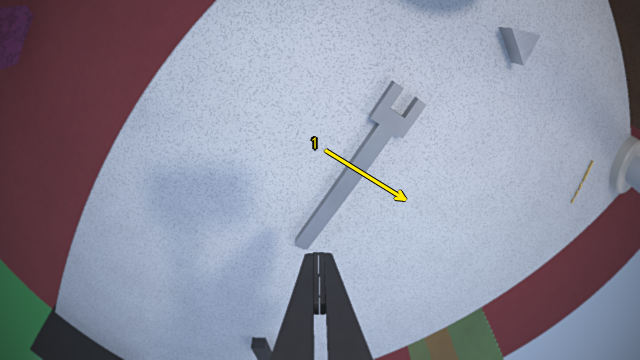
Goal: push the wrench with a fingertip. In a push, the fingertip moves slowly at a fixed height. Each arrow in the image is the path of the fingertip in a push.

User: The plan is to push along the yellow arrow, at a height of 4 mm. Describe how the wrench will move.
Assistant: It slides, and turns clockwise by about 35° (seen from above).
